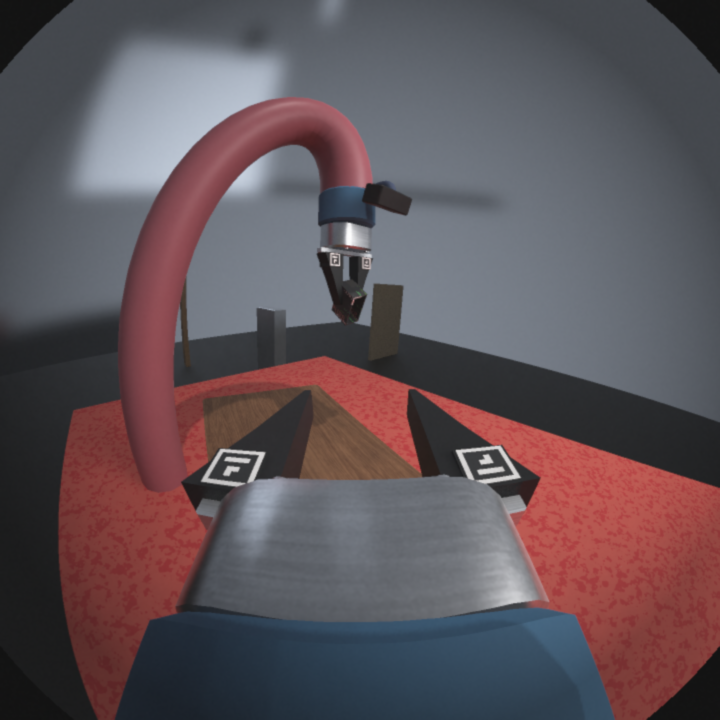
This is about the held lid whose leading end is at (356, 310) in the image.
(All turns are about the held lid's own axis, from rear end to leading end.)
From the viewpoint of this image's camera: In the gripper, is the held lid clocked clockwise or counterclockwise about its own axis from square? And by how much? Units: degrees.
counterclockwise, 14 deg
